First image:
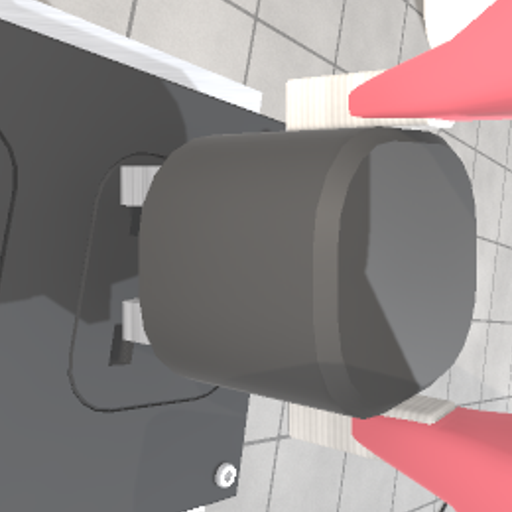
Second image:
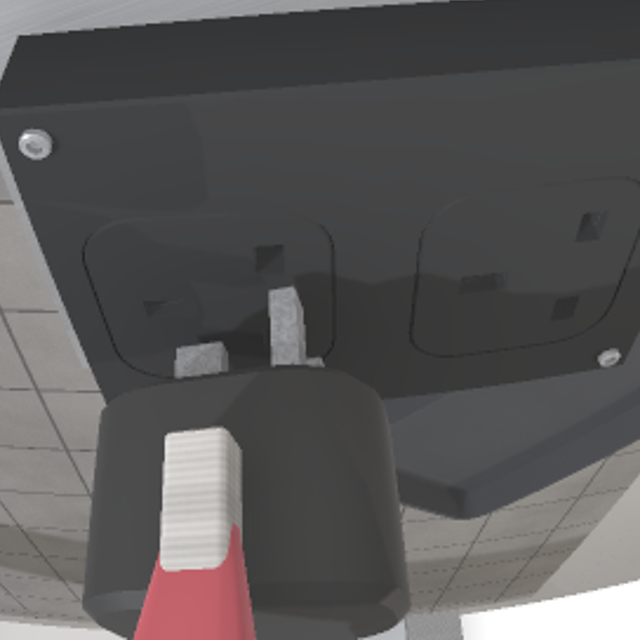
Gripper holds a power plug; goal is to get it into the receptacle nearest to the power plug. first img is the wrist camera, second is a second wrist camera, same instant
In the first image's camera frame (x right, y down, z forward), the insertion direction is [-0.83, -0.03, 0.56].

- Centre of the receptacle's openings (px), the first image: (175, 282)
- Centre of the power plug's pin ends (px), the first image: (174, 246)
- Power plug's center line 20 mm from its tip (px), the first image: (259, 252)
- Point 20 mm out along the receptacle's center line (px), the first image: (256, 296)
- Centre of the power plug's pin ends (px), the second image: (245, 342)
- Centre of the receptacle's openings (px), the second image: (215, 306)
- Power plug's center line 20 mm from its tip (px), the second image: (246, 449)
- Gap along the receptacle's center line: 3 mm
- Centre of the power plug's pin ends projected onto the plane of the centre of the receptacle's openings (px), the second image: (244, 327)
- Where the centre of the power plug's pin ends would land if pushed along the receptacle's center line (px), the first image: (162, 244)

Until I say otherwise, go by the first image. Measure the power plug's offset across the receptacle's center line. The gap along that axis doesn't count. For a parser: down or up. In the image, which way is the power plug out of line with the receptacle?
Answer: up

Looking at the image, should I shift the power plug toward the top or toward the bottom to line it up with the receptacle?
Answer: Shift it toward the bottom of the image.

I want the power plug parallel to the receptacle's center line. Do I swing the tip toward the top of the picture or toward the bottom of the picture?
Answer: Up

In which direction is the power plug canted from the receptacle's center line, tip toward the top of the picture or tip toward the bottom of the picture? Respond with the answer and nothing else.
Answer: Down

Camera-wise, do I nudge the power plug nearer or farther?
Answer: farther

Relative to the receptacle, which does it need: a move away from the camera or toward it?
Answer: away

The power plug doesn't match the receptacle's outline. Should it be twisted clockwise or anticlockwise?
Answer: clockwise

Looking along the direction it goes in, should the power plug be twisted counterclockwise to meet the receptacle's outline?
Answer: No.

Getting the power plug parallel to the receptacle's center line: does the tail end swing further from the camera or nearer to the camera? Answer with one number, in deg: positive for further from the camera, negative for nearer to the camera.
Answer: 0.0

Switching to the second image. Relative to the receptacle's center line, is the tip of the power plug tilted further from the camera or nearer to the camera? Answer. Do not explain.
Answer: Nearer

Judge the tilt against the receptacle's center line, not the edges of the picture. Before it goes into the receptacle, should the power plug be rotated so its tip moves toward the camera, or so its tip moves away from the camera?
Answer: It should be rotated so its tip moves away from the camera.
